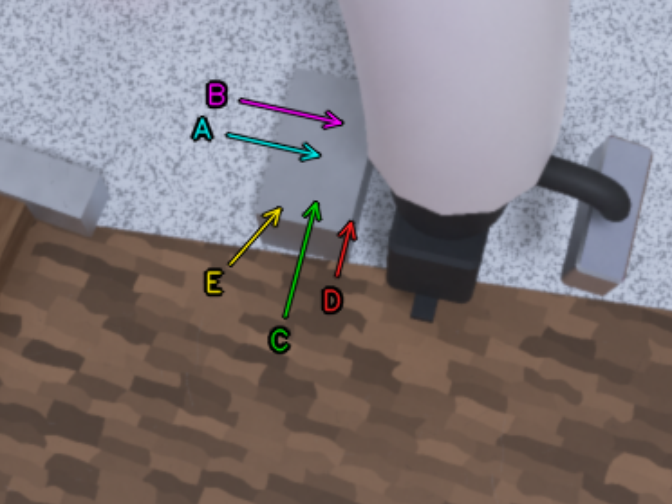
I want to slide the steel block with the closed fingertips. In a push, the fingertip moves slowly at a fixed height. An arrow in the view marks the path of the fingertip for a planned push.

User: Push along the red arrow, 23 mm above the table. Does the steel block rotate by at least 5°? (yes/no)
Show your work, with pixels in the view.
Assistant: The push goes from (337, 275) to (350, 222).
In the view, it goes mostly up.
The center of mass is at (322, 167).
The push's line passes right of the center of mass.
Pushing up, right of the center of mass, turns it counterclockwise.
Answer: yes
